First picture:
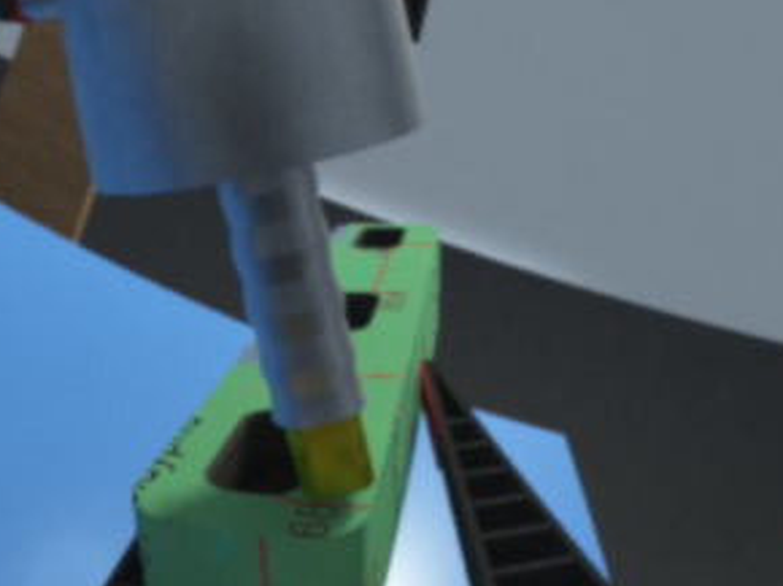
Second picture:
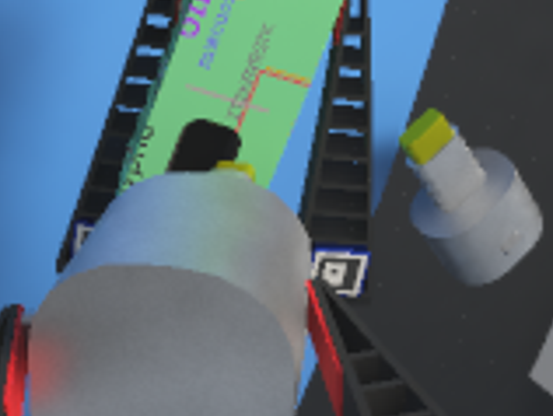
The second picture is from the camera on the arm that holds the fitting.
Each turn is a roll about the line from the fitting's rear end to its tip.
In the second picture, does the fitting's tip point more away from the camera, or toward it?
Away

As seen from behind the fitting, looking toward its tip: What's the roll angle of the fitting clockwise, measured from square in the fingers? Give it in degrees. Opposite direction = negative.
5

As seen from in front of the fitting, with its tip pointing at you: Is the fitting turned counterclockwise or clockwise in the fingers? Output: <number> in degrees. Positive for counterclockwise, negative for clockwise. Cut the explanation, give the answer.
5
